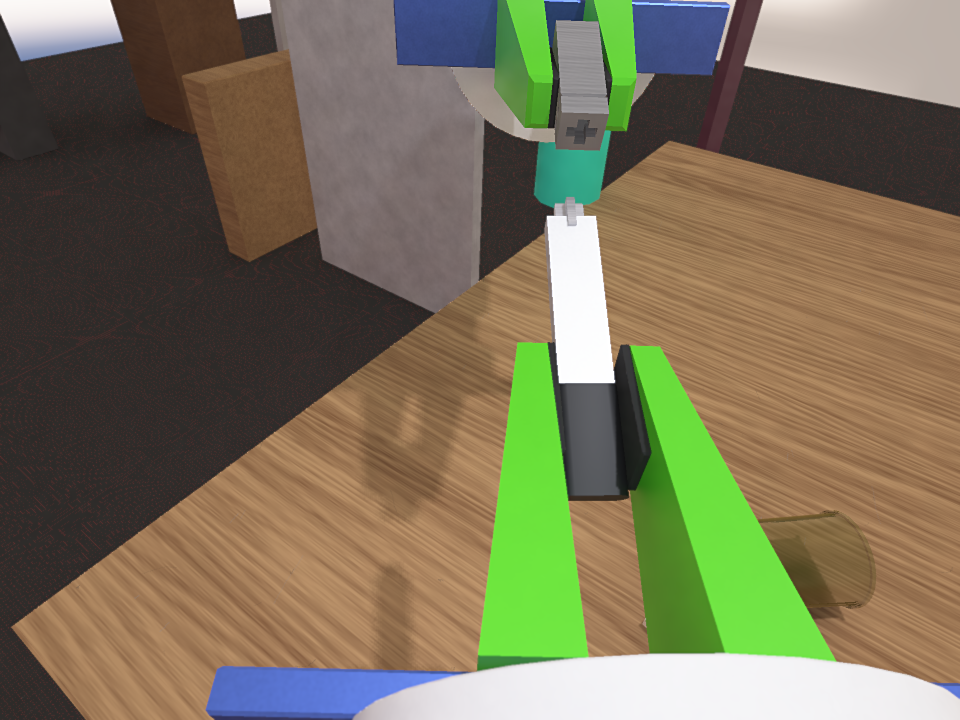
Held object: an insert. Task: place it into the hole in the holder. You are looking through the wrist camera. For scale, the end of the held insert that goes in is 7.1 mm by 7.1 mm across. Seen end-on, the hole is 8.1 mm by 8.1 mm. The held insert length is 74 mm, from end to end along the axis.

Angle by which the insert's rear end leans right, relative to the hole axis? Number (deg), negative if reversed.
+1

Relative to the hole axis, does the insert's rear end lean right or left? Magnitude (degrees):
1° right

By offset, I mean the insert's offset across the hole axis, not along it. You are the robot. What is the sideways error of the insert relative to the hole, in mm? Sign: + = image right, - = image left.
-4.8 mm

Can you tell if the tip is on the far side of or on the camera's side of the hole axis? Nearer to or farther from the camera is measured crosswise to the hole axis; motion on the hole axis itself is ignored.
Far side

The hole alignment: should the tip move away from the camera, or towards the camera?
Towards

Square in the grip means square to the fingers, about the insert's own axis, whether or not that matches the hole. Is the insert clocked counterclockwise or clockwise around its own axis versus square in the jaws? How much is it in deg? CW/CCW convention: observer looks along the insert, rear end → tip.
0°

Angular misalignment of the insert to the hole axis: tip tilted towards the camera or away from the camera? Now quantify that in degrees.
4° towards

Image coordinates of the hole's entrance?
[581, 132]

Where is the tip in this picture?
[568, 206]

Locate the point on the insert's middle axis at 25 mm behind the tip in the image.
[575, 290]

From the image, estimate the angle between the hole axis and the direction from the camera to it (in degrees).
42

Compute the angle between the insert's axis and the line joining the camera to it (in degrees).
52

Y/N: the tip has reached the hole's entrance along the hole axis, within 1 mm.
No

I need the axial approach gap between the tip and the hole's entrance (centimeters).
2.30

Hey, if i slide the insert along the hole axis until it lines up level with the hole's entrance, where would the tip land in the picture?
[564, 142]
